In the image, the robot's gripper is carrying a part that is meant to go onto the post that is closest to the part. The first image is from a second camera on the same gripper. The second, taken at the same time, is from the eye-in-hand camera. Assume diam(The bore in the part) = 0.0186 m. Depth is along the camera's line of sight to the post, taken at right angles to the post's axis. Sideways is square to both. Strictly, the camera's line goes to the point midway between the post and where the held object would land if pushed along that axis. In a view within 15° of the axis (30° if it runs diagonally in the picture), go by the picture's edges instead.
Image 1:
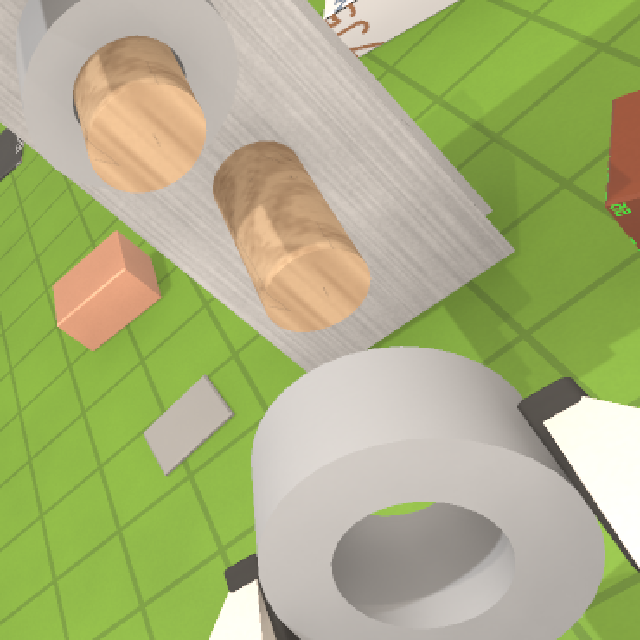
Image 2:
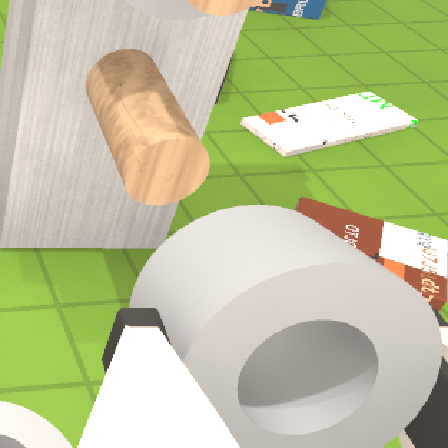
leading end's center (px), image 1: [387, 460]
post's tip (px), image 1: [316, 292]
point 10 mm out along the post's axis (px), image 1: [336, 328]
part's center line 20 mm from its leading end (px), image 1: [417, 557]
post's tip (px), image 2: [166, 173]
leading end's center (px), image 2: [235, 303]
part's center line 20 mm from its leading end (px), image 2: [300, 372]
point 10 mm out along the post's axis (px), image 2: [181, 203]
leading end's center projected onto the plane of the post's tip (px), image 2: [163, 160]
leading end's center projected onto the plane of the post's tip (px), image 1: [297, 287]
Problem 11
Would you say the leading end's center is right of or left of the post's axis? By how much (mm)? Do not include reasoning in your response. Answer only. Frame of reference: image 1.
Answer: left, 2 mm
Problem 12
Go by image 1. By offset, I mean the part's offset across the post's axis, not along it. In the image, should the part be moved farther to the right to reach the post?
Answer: Yes
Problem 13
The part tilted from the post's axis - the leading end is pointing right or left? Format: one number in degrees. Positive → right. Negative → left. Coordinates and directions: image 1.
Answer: 5
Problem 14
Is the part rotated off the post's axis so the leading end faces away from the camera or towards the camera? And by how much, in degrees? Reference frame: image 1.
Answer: away, 18°
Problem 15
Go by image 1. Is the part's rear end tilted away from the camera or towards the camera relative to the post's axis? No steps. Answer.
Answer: towards
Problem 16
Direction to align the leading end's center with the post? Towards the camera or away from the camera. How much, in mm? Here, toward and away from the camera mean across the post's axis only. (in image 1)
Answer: away, 3 mm
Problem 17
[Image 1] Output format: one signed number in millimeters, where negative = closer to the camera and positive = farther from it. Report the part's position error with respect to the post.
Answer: -3
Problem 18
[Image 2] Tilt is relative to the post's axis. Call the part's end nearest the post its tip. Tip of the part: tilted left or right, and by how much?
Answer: Left by 10°
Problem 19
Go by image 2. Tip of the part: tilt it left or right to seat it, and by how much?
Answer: Right by 10°
